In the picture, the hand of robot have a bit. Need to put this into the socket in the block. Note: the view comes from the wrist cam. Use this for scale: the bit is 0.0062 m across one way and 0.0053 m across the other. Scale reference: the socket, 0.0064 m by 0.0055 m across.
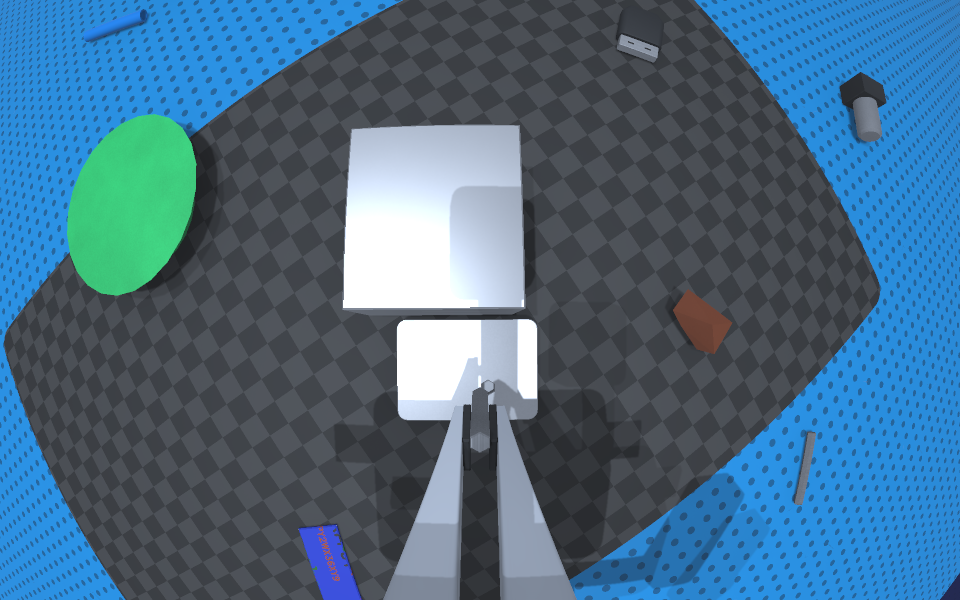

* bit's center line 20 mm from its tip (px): (480, 413)
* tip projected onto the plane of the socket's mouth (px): (477, 383)

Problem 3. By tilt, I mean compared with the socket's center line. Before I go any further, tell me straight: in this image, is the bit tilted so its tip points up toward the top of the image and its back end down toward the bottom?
Yes

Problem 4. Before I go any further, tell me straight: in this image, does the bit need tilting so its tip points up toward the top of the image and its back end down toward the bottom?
No
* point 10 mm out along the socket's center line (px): (489, 390)

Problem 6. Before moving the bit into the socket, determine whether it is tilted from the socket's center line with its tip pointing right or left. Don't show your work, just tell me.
right

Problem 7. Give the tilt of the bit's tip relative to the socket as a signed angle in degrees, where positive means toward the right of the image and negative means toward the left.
+2°
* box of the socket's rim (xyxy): [481, 380, 494, 394]
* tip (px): (480, 395)

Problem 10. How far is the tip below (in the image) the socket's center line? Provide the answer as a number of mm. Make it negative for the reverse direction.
-1.7

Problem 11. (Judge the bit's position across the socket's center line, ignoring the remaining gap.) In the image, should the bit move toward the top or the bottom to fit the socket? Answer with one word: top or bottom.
bottom
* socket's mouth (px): (487, 387)

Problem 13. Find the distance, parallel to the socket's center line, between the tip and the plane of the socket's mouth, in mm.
Unclear when looking along the axis: about 32 to 53 mm. A side view would help.
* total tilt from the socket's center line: 9 degrees
